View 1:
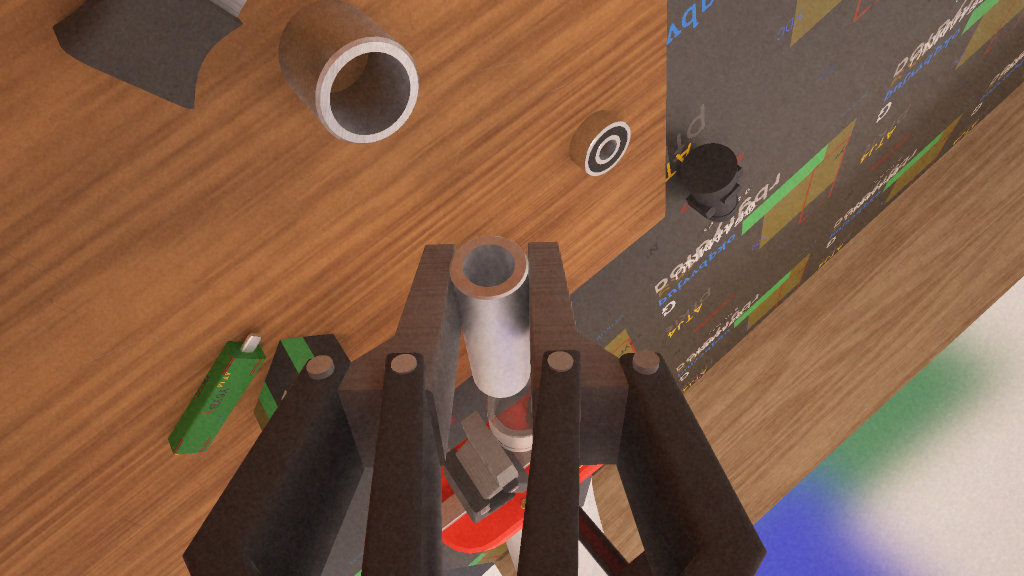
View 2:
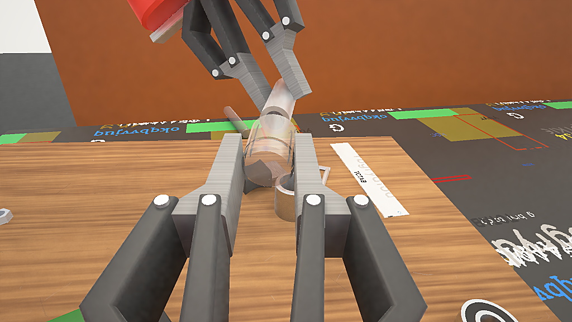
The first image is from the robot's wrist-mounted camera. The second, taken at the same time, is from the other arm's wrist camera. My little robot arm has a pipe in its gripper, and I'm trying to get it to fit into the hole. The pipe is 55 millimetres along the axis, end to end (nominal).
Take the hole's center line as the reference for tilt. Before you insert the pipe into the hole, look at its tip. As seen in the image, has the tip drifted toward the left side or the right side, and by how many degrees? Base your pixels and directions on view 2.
The left side, 4 degrees
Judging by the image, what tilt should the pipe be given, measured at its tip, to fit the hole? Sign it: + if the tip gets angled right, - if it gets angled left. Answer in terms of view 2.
4°
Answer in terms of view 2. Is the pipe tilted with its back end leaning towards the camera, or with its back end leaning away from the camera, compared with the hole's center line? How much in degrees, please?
Away, 6°
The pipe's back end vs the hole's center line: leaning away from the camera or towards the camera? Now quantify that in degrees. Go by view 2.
Away, 6°
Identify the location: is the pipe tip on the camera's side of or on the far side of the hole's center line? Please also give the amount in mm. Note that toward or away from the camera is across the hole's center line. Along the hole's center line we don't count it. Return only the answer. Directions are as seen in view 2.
Far side, 7.0 mm
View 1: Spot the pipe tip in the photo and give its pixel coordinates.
(501, 370)
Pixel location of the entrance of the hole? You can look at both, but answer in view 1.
(519, 403)
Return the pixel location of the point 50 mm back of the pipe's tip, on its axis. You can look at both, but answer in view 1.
(490, 277)
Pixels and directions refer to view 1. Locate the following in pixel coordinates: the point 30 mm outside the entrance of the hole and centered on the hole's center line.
(521, 376)
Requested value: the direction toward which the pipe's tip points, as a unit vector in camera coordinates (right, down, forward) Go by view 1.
[0.03, 0.56, 0.83]
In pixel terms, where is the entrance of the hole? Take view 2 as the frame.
(274, 133)
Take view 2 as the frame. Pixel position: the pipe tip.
(274, 120)
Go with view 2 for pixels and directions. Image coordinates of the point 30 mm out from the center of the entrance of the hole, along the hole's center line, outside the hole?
(279, 104)
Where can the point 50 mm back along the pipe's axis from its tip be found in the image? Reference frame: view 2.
(285, 91)
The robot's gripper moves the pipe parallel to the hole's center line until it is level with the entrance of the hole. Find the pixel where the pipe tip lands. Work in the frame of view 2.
(269, 144)
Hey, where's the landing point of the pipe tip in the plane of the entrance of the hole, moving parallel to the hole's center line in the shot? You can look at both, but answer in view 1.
(502, 392)
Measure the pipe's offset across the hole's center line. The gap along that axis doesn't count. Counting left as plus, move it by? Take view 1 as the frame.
-5.9 mm
